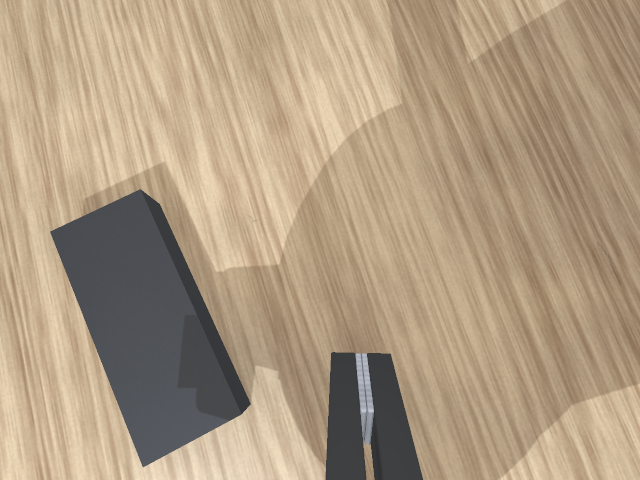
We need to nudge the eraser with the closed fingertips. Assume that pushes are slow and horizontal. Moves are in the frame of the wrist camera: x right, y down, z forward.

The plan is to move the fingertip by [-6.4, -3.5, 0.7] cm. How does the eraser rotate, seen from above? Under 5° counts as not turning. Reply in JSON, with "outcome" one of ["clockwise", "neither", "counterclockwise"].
{"outcome": "counterclockwise"}
